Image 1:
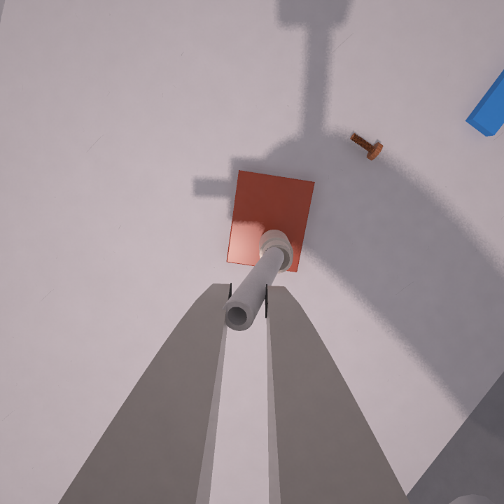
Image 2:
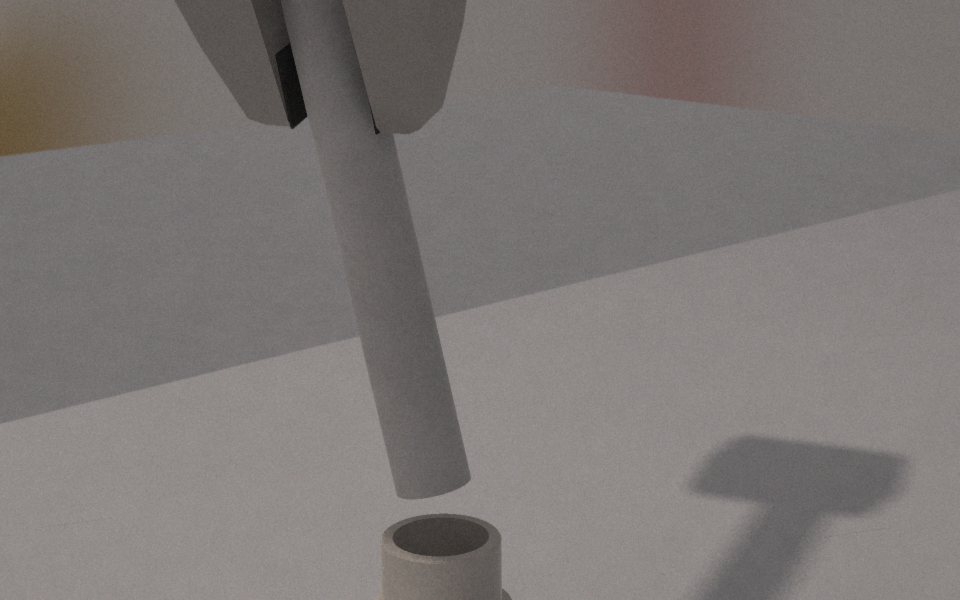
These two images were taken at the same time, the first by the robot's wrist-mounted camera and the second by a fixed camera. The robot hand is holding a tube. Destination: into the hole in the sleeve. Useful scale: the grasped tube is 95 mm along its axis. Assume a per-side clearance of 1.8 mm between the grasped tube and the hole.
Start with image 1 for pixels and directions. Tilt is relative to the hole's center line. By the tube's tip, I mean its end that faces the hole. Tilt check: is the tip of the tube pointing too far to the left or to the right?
right
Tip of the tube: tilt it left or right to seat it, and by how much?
Left by 12°
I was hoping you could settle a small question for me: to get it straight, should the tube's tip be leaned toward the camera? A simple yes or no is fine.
Yes
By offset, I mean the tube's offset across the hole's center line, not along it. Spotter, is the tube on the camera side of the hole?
Yes
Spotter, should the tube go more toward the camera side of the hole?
No
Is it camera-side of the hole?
Yes.
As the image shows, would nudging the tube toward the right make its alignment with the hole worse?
No
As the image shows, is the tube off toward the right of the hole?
No
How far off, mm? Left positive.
2 mm
